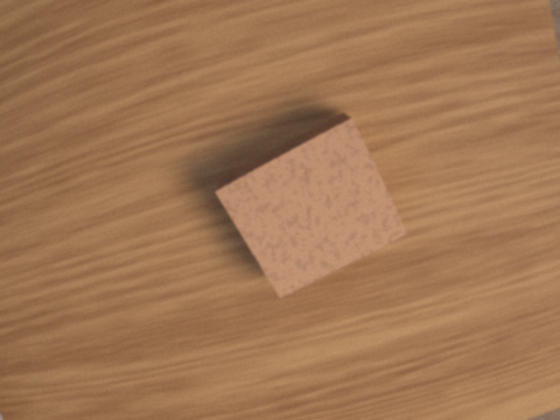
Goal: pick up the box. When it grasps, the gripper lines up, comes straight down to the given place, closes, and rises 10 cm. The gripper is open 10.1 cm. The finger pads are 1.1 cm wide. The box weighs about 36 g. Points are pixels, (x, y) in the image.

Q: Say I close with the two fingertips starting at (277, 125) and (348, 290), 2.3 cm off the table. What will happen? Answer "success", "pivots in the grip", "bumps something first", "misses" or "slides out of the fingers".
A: success
